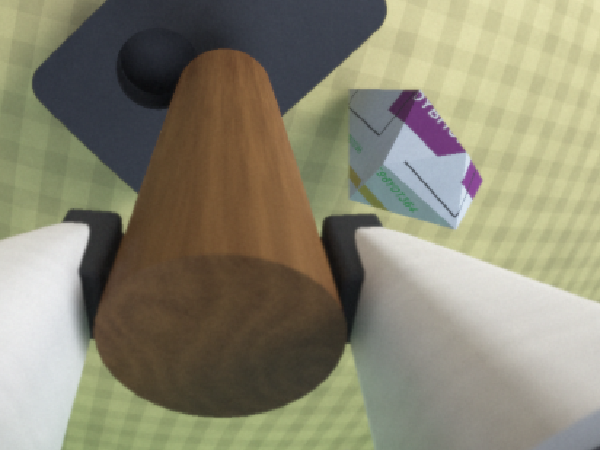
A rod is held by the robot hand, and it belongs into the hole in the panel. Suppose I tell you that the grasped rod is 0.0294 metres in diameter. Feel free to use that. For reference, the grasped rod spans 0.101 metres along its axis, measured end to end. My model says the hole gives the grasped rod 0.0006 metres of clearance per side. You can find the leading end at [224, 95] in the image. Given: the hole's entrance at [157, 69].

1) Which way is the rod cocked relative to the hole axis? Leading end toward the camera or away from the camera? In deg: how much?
away, 2°
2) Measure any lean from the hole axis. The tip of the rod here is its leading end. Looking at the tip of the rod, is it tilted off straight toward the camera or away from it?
Away
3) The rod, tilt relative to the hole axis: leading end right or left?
right
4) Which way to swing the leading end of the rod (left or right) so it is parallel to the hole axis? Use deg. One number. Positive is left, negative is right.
6
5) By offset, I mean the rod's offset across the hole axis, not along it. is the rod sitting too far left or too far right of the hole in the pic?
too far right
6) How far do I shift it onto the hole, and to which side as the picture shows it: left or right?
20.8 mm to the left
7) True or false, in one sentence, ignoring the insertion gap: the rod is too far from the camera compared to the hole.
True, it is too far from the camera.
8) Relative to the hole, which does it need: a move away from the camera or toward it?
toward
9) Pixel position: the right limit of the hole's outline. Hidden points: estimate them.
[199, 64]
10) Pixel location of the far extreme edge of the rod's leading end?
[228, 139]
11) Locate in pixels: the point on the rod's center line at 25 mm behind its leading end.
[223, 124]
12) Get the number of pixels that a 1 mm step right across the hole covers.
2.8
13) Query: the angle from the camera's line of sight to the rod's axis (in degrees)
17°
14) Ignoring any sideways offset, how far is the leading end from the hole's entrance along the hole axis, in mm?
27.3 mm
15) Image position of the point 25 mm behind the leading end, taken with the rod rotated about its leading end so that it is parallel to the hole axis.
[234, 125]
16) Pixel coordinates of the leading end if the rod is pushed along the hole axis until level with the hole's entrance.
[216, 72]
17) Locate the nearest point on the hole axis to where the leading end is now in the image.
[155, 92]
